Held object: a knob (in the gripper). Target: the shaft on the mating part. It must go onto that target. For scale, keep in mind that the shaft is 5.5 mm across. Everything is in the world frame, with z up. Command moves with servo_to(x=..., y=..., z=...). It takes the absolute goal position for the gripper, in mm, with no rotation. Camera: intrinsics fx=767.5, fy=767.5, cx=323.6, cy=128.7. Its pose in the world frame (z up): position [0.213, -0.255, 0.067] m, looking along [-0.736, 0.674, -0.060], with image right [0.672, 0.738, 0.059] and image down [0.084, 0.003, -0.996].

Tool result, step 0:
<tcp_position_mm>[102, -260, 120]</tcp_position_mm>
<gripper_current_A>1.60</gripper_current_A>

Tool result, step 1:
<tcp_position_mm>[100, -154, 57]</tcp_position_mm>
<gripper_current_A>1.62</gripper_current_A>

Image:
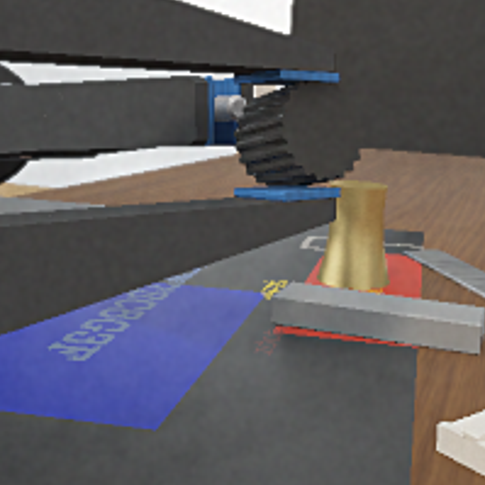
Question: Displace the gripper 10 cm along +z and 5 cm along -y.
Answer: servo_to(x=100, y=-204, z=157)
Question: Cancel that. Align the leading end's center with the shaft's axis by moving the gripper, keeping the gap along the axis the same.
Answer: servo_to(x=99, y=-155, z=64)
